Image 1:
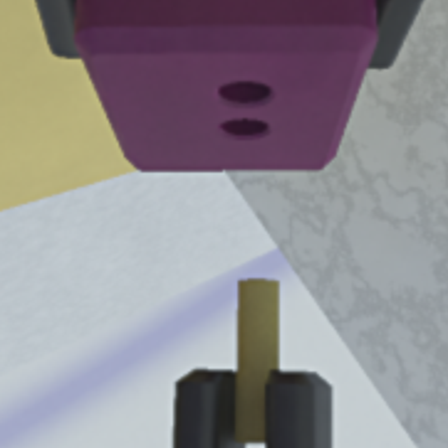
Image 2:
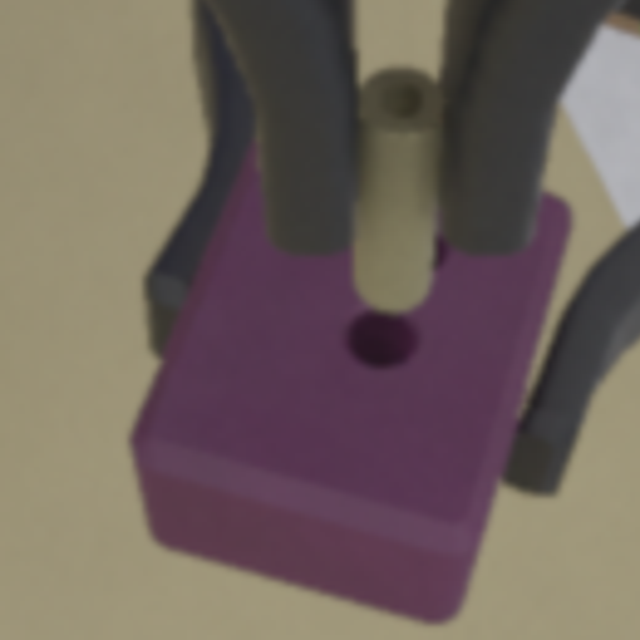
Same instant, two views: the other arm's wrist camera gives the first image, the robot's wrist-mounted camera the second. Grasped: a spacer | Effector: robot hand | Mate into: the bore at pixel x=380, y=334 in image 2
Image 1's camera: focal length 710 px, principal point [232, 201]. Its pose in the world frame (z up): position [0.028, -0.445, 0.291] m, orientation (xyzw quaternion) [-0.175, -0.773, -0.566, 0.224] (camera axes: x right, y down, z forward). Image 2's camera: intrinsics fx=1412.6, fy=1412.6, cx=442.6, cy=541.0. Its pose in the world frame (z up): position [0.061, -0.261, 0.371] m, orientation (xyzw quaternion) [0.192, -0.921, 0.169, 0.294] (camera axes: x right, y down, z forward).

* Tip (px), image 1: [258, 281]
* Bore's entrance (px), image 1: [244, 129]
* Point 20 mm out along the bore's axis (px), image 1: [245, 254]
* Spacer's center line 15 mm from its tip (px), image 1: [257, 378]
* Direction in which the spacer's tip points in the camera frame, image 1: [0.02, -0.97, 0.25]
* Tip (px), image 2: [392, 279]
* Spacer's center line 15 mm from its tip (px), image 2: [398, 176]
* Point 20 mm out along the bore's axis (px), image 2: [393, 218]
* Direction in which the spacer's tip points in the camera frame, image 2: [-0.06, 0.38, 0.92]
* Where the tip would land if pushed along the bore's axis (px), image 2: [378, 404]
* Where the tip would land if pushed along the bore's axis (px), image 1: [257, 149]

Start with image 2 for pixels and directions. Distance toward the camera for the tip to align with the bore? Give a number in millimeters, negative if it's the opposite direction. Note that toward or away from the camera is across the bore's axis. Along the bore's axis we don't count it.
-8.6

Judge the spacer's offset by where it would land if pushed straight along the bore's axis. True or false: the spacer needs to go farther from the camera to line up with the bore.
True

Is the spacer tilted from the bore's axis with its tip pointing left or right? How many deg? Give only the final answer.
2° right

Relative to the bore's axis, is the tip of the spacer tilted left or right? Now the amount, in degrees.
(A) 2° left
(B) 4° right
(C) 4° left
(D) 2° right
D
